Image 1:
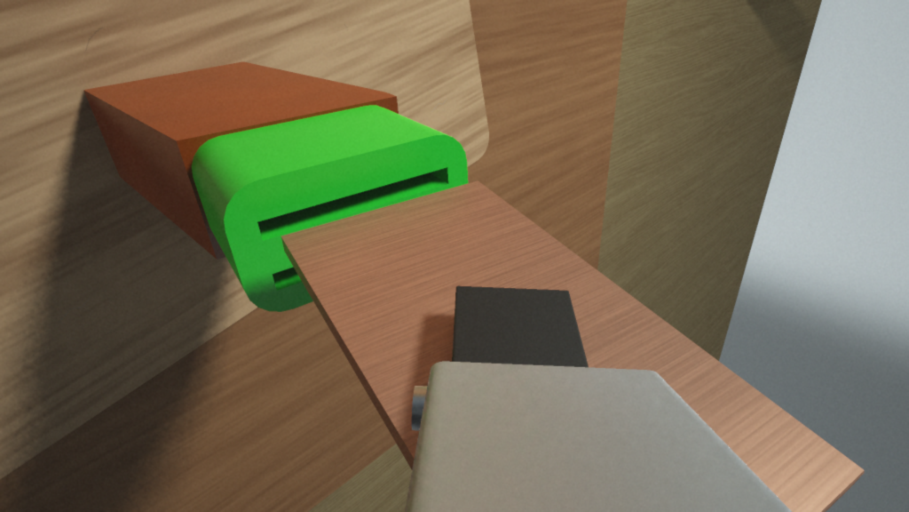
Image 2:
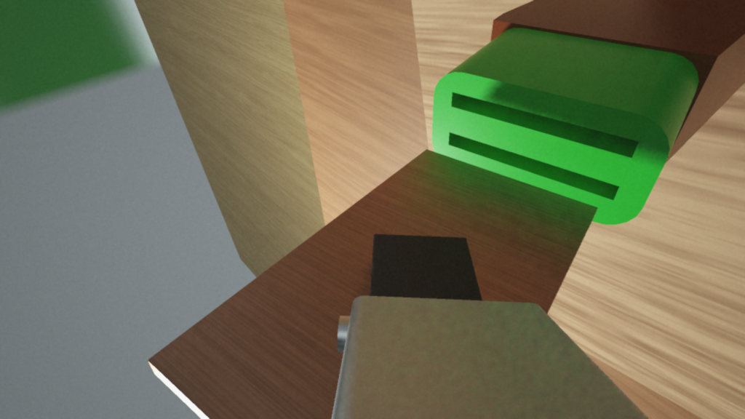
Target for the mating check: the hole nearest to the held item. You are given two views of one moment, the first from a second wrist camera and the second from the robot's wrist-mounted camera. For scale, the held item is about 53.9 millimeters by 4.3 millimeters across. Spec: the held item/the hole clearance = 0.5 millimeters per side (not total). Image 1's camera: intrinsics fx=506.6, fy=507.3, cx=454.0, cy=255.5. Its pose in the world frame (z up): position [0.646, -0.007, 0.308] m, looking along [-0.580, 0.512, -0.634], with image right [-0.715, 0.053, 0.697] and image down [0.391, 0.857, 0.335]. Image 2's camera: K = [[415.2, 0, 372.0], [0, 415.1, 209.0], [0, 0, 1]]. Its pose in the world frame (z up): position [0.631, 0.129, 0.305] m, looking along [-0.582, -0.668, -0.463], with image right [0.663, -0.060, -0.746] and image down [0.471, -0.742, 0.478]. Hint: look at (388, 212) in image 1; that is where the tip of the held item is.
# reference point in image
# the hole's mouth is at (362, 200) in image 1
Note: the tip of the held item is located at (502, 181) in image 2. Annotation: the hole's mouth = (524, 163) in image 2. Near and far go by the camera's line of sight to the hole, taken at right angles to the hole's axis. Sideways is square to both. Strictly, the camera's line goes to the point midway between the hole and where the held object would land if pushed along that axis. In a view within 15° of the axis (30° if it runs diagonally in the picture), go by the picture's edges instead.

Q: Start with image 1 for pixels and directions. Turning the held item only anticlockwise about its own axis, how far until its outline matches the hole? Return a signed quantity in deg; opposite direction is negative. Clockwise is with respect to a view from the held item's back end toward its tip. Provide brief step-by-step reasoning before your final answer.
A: Across its tip, its midline runs from (282, 243) to (477, 187)
Matched to the hole, that would run from (282, 244) to (477, 186)
So it's rolled about 1° clockwise
=> 1

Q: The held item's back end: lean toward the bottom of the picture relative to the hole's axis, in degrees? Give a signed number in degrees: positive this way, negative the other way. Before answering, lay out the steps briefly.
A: Tip at (388, 212)
30 mm back along its center line: (450, 277)
If it were straight, that would be at (453, 261)
The difference has a component of 14.8 px toward the bottom of the picture
At about 4.73 px/mm, that's 14.8 / 4.73 = 3.1 mm
Its back end leans asin(3.1 / 30) = 6° that way, so its tip points toward the top of the picture
=> 6

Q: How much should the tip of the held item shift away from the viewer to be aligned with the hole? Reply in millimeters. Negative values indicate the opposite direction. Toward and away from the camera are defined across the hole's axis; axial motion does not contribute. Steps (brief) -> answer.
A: Image 1: tip at (388, 212), hole at (362, 200)
Image 2: tip at (502, 181), hole at (524, 163)
Let g be the gap along the axis, d the offset away from image 1's camera, and s the offset downward in image 1
s ≈ -1.7 mm
In image 1 it looks 6.9 mm out along the axis: 0.52 g + 0.86 d + 0.01 s = 6.9
In image 2 it looks 8.0 mm out along the axis: 0.61 g - 0.38 d - 0.69 s = 8.0
Solving: g = 11.8 mm, d = 0.9 mm
=> -0.9

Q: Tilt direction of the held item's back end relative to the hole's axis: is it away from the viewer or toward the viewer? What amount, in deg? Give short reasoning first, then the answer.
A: Tip at (388, 212)
30 mm back along its center line: (450, 277)
If it were straight, that would be at (453, 261)
The difference has a component of 7.7 px away from the viewer
At about 3.42 px/mm, that's 7.7 / 3.42 = 2.3 mm
Its back end leans asin(2.3 / 30) = 4° that way, so its tip points toward the viewer
=> 4° away

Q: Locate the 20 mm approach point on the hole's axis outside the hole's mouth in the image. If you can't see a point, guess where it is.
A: (397, 227)

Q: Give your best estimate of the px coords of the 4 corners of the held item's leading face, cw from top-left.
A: (280, 235), (477, 180), (476, 194), (284, 250)

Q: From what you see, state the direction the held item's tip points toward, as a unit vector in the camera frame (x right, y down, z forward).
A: [-0.53, -0.52, 0.68]

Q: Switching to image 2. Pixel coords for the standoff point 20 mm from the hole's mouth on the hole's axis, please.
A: (496, 197)

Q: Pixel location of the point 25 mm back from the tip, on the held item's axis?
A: (467, 221)

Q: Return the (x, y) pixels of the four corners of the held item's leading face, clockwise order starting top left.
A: (426, 148), (598, 207), (592, 219), (425, 160)

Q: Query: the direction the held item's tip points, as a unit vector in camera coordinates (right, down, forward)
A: [0.59, -0.47, 0.66]

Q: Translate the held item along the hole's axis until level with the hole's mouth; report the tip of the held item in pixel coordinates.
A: (518, 162)

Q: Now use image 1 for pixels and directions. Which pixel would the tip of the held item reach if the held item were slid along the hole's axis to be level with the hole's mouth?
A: (368, 197)

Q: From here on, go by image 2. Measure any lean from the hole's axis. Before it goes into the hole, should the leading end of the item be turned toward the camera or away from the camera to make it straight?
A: toward

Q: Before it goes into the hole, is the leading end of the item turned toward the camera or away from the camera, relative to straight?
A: away

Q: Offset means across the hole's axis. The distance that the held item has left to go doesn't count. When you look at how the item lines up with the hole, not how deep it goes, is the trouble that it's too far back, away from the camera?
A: Yes

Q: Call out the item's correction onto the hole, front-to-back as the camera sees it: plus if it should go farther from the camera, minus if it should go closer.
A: -1.0 mm
